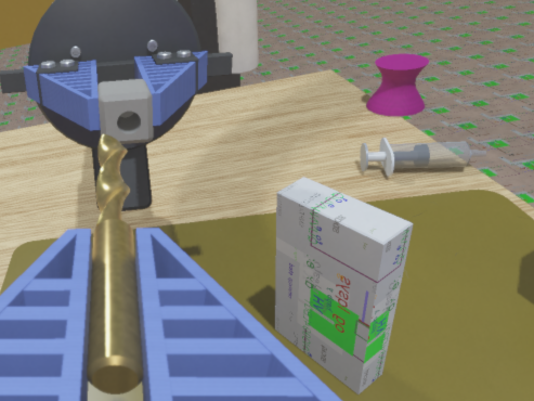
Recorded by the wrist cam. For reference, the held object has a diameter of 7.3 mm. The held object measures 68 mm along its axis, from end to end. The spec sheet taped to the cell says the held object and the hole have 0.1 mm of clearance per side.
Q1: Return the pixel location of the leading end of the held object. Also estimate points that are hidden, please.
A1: (112, 143)

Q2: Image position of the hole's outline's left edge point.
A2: (117, 125)

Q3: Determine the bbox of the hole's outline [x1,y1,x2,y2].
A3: [117, 111, 140, 134]

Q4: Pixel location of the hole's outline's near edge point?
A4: (127, 111)

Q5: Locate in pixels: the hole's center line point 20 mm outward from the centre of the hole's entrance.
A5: (134, 146)

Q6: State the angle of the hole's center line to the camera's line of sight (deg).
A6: 19

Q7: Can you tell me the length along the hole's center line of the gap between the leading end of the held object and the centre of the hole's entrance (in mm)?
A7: 28

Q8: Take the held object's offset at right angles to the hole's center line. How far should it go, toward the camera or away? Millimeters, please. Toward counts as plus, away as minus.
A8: -5 mm

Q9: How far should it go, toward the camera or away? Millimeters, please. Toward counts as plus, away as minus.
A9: -5 mm

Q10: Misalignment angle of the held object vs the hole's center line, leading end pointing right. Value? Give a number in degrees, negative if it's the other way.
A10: 3

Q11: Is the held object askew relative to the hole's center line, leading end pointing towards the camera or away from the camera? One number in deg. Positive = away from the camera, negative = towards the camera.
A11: -4

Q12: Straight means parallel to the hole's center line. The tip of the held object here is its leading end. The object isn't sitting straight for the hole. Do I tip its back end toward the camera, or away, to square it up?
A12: Toward
